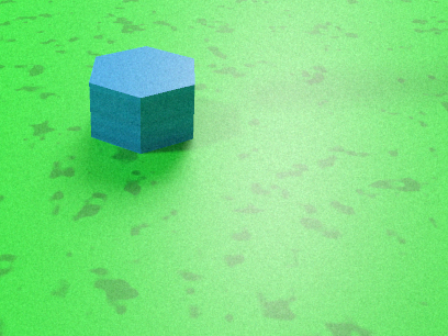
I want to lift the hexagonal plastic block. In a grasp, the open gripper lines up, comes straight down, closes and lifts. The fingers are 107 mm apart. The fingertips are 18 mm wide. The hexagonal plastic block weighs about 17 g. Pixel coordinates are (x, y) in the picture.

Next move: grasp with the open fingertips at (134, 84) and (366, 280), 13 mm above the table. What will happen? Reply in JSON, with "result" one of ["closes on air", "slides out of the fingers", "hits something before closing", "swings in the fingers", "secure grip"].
{"result": "hits something before closing"}
